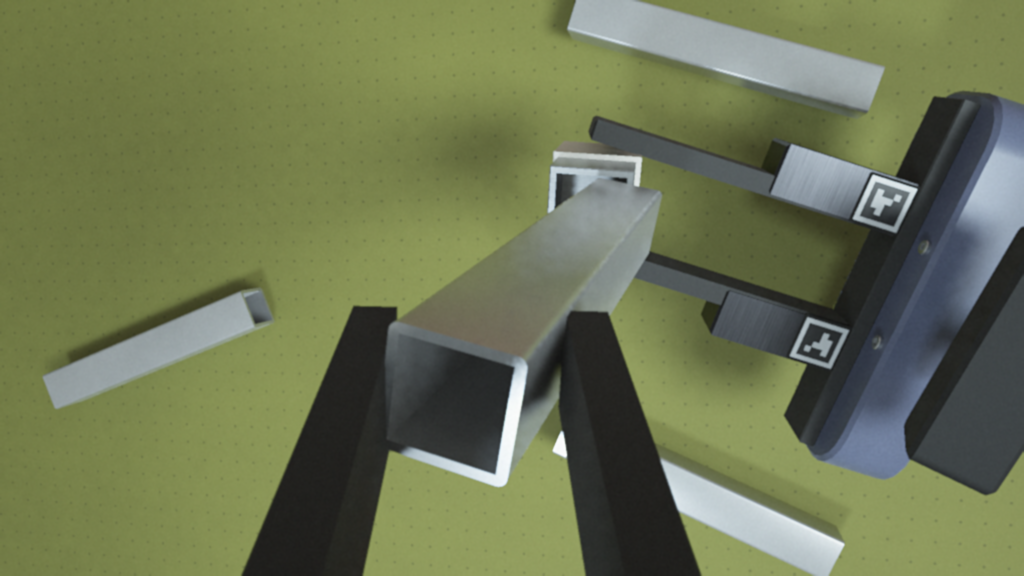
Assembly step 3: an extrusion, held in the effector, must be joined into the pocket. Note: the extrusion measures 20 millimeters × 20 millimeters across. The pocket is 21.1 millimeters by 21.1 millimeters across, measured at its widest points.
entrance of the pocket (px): (589, 210)
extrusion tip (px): (621, 217)
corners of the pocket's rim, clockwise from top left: (556, 172), (627, 177), (621, 247), (552, 241)
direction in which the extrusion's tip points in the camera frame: [0.31, -0.28, 0.91]
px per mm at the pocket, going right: 3.4
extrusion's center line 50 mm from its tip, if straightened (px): (614, 260)
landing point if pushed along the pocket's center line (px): (622, 215)
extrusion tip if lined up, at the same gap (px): (588, 211)

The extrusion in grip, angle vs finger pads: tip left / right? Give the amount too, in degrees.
right, 20°

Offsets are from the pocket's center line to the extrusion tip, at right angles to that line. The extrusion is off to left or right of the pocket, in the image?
Right

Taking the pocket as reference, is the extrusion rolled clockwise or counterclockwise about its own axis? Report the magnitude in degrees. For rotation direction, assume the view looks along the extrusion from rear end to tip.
clockwise, 7°

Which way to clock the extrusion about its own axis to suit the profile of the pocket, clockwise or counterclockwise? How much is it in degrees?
counterclockwise, 7°

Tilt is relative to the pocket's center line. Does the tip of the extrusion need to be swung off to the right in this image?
No.

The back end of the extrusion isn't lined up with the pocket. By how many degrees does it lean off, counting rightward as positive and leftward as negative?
-8°

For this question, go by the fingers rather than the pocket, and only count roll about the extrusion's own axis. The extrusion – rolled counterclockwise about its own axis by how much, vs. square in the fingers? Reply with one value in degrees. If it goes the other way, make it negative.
-7

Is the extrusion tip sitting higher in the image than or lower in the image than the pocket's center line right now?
lower

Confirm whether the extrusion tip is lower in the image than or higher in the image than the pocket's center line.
lower
